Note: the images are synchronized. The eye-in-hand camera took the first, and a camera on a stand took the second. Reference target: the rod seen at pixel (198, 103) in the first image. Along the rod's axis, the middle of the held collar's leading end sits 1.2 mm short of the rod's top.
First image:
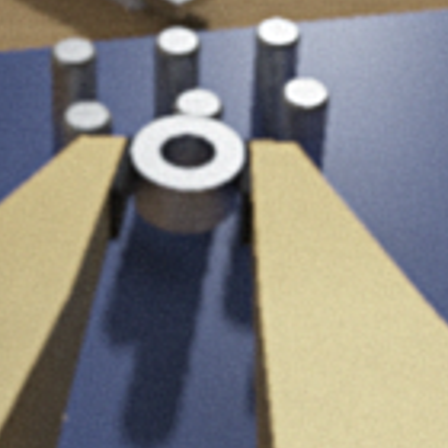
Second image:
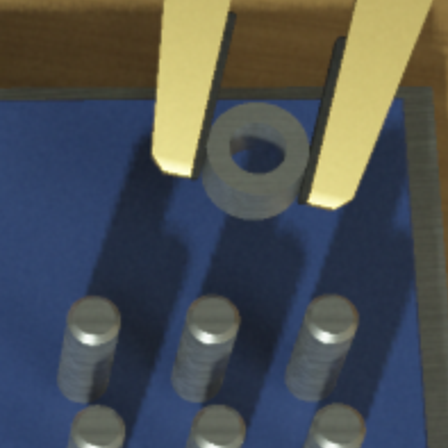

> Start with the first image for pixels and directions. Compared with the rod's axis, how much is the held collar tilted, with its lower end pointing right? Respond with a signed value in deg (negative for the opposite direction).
-1
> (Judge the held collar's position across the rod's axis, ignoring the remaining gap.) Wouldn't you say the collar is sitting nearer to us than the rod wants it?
Yes
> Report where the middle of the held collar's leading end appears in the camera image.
(185, 197)
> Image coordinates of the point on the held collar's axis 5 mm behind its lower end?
(187, 168)
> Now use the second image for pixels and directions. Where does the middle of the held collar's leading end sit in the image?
(251, 175)
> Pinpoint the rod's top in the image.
(213, 316)
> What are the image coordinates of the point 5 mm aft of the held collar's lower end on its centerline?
(255, 158)
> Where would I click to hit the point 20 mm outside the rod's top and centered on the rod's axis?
(230, 253)
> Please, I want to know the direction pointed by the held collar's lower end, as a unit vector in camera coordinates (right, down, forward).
[0.00, 0.29, 0.96]
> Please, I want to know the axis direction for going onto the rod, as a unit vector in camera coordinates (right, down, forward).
[-0.02, 0.29, 0.96]
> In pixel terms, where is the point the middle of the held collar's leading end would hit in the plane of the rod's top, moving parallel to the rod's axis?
(250, 178)
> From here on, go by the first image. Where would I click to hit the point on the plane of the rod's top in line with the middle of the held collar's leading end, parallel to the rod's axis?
(185, 203)
